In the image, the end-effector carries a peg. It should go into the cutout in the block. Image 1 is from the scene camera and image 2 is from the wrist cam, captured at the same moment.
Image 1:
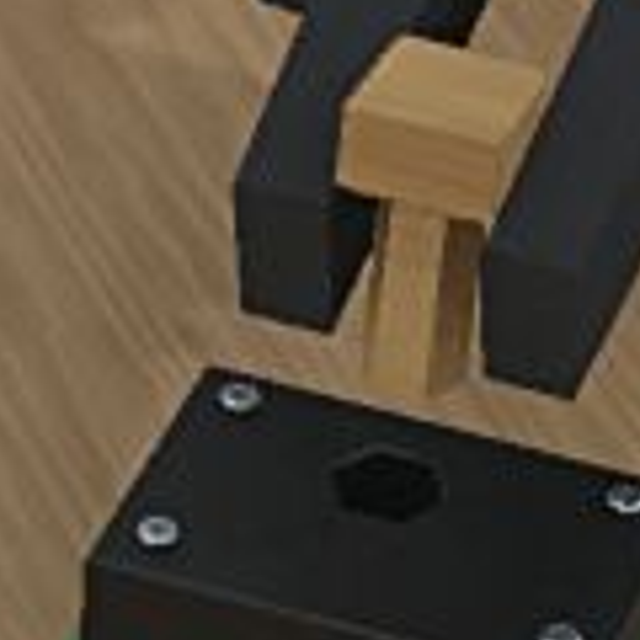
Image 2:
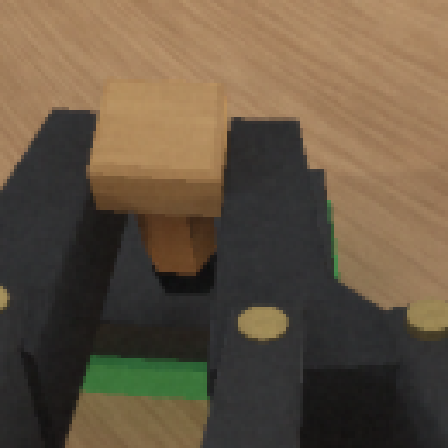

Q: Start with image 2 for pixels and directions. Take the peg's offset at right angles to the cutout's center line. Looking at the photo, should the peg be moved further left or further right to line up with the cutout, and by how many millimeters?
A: Further right, 1 mm

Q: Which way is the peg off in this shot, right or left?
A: It's off to the left.

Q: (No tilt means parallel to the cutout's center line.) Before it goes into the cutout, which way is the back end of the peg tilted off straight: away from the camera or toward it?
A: The back end is tilted 5° toward the camera.

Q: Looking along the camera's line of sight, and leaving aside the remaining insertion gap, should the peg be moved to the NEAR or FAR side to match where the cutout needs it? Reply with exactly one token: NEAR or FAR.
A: FAR

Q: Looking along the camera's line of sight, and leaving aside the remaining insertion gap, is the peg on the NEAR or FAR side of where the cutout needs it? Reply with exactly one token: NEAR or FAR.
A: NEAR

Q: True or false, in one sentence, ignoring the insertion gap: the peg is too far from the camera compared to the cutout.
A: False, it is not too far from the camera.
